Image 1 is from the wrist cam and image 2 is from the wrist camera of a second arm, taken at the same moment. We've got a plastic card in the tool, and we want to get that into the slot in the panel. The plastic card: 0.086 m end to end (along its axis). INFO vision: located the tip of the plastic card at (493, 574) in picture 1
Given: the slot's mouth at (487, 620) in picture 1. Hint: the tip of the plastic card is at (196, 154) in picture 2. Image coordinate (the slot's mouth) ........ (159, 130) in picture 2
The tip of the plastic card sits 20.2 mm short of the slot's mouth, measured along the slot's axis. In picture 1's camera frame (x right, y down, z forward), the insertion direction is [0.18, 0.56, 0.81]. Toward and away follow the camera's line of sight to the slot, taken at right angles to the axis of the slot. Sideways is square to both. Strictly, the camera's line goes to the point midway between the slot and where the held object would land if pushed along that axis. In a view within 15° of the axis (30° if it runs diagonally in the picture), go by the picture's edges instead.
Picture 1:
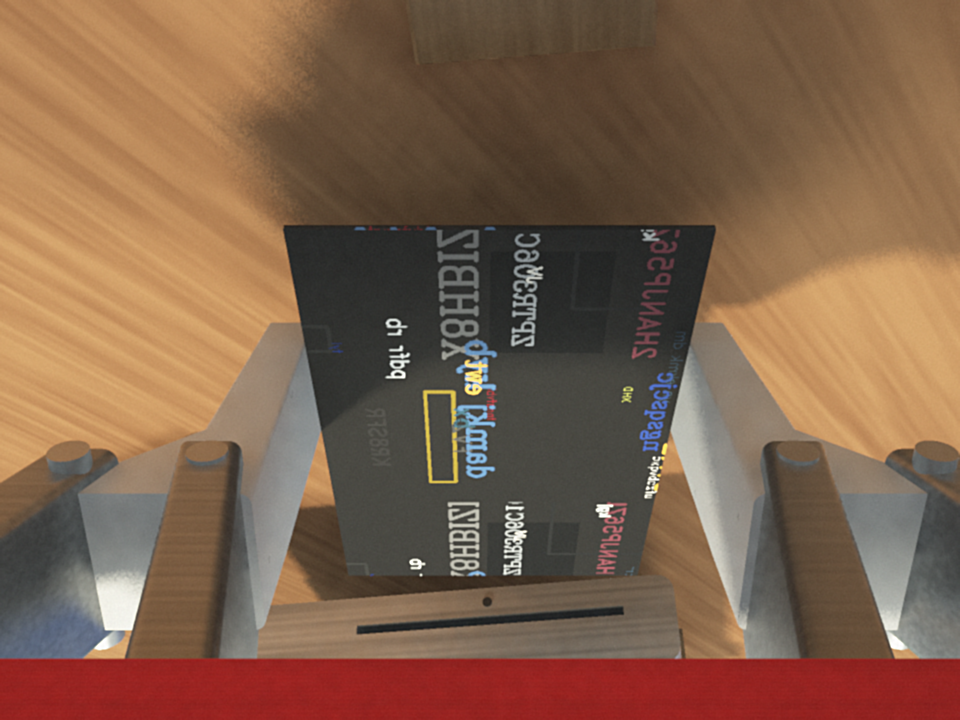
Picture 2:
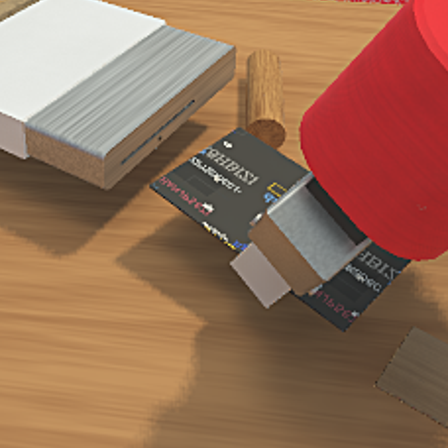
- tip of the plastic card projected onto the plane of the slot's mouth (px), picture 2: (153, 138)
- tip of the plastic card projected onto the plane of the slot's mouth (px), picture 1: (509, 613)
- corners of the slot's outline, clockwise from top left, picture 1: (358, 625), (621, 605), (621, 614), (358, 634)
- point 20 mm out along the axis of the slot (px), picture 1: (469, 582)
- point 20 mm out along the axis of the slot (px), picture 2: (201, 146)
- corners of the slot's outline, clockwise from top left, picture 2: (121, 162), (194, 98), (194, 102), (121, 166)
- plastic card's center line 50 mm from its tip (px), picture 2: (299, 225)
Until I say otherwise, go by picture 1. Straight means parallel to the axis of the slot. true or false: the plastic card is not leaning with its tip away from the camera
true
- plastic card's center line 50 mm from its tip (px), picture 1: (496, 406)
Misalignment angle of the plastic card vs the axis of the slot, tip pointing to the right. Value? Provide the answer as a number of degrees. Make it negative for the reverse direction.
-12
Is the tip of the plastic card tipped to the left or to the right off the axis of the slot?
left
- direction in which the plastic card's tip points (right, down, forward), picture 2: [-0.72, -0.44, 0.54]
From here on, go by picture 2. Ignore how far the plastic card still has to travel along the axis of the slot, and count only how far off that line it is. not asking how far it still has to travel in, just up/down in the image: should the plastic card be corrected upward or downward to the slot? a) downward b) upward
b
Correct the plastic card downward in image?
No
